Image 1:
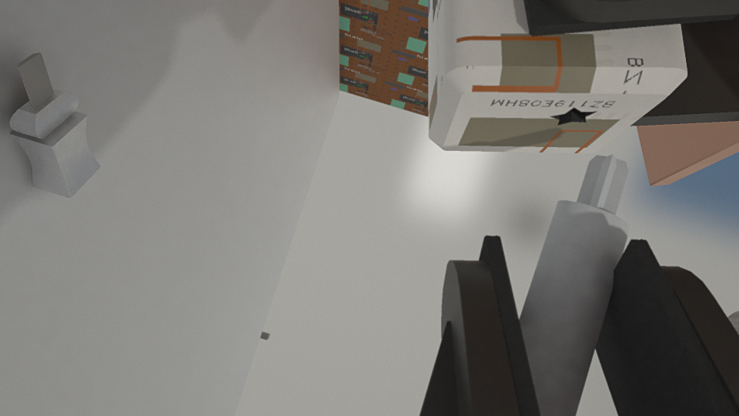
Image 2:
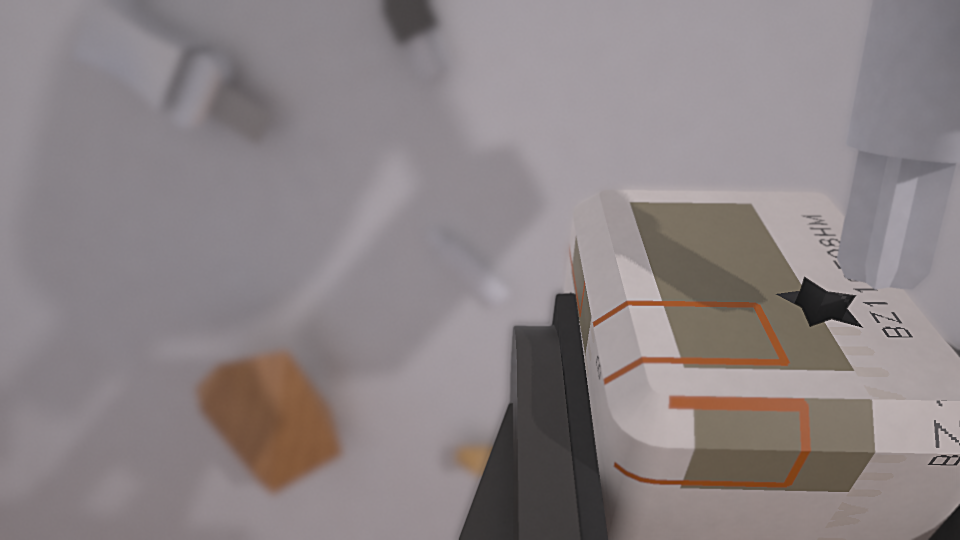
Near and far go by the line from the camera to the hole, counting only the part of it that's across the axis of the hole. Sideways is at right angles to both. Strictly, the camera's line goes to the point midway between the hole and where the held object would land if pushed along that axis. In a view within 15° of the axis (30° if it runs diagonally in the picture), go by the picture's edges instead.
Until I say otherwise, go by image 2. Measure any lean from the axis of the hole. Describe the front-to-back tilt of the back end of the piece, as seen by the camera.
Leaning away from the camera
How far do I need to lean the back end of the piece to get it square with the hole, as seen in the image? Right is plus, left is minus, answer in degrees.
12°
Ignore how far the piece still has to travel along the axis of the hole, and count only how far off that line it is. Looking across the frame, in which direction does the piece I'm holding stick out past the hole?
To the right.
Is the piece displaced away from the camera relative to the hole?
No
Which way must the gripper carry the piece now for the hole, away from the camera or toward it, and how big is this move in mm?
Away from the camera, 4.2 mm.
